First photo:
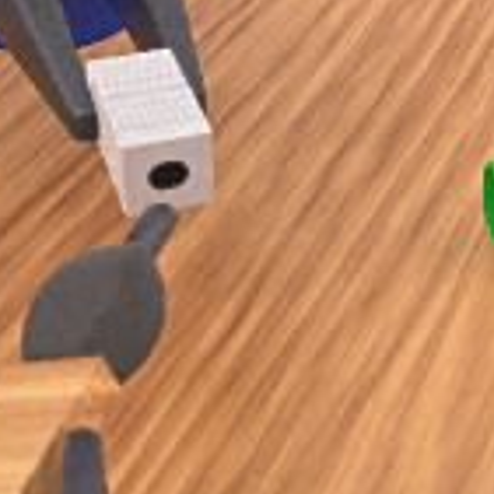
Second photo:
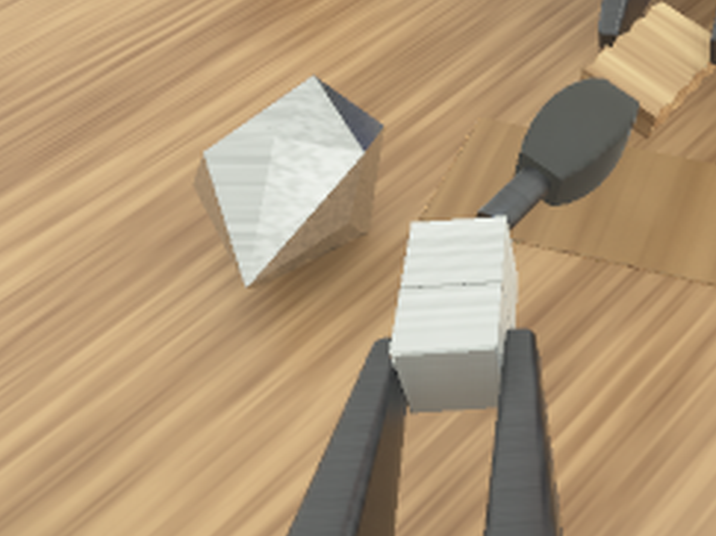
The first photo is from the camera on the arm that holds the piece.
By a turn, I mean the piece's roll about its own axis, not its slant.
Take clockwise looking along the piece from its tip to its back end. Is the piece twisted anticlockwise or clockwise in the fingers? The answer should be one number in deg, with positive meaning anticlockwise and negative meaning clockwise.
-21
